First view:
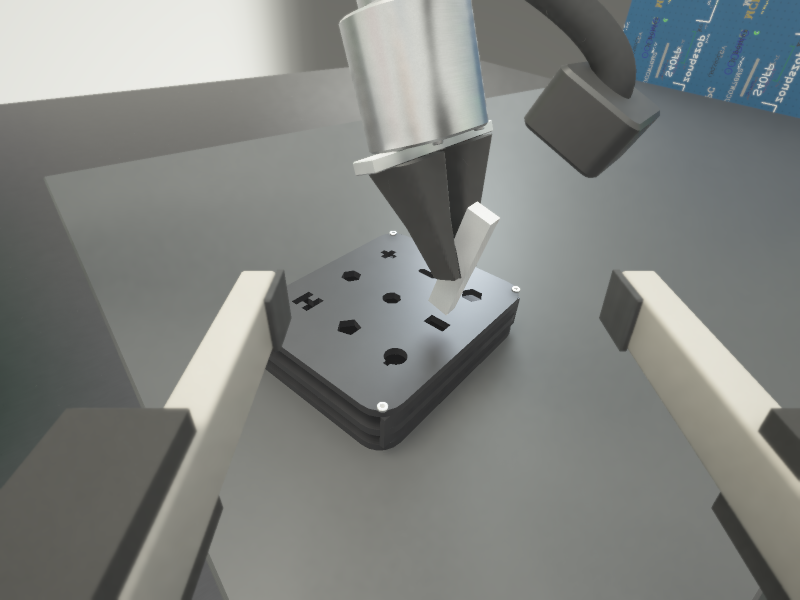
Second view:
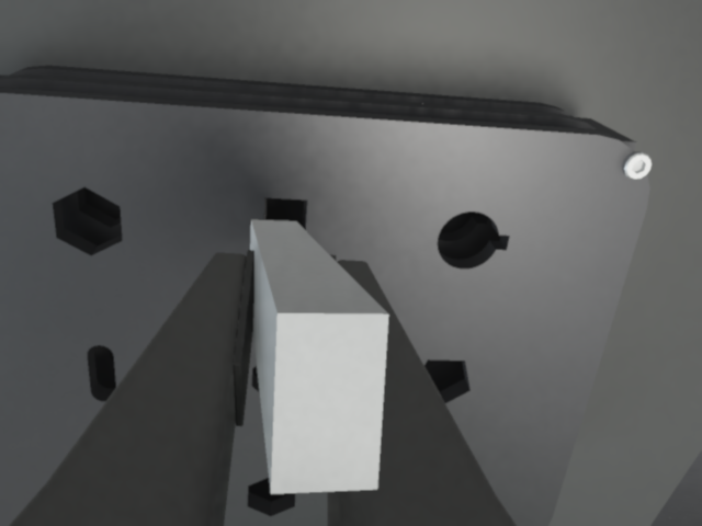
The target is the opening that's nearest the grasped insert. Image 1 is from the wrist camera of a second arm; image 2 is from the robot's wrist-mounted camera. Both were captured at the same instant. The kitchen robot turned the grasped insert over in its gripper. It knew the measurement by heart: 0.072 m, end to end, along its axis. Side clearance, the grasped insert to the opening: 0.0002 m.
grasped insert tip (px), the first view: [441, 304]
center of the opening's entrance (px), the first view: [437, 323]
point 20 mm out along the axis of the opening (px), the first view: [440, 296]
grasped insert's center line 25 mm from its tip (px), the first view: [453, 277]
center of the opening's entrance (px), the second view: [284, 231]
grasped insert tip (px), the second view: [272, 258]
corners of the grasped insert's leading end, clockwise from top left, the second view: [251, 219], [296, 221], [293, 295], [248, 294]
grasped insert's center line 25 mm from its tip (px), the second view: [282, 283]
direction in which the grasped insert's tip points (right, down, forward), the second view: [-0.18, -0.16, 0.97]
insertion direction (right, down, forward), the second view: [-0.08, -0.43, 0.90]
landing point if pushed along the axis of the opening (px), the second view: [274, 231]
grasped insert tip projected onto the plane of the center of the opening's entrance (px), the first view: [439, 321]

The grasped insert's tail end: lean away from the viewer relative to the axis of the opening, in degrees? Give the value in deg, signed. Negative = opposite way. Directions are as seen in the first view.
-12

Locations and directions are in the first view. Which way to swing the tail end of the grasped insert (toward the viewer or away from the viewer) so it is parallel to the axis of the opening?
away

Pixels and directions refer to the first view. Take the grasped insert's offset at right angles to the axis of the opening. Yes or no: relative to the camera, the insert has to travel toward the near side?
Yes

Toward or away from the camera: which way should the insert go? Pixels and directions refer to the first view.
Toward the camera

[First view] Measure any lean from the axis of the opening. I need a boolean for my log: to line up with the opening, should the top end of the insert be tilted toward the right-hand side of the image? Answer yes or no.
no

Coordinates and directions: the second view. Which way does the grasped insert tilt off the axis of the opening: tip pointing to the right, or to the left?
left
